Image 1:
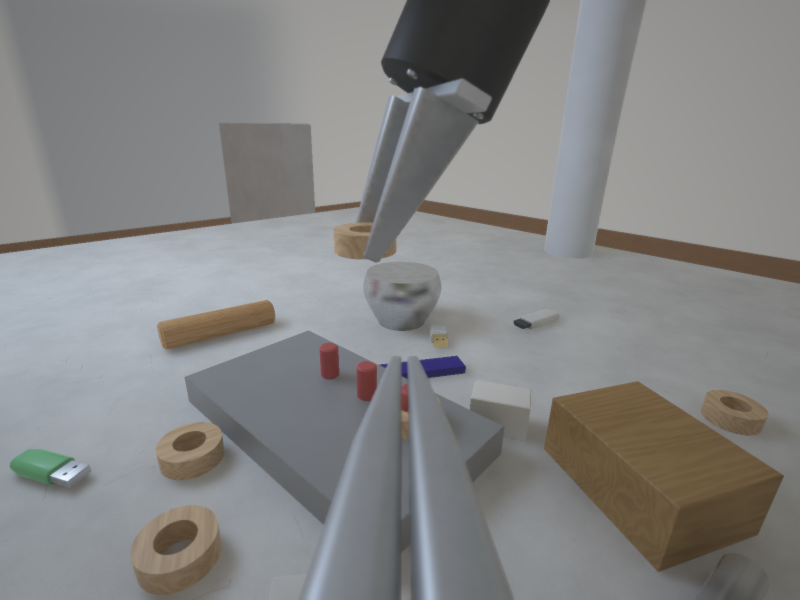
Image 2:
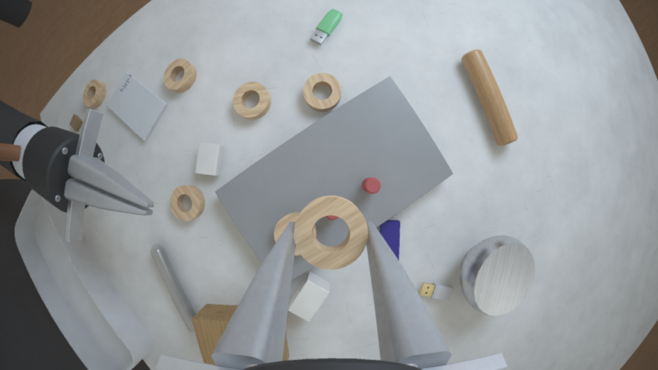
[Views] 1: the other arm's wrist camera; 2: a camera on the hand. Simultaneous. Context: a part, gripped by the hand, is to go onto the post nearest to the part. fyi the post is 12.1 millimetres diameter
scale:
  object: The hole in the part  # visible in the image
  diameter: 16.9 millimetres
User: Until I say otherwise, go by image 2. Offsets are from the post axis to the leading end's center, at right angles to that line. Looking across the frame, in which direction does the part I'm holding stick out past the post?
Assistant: To the left.
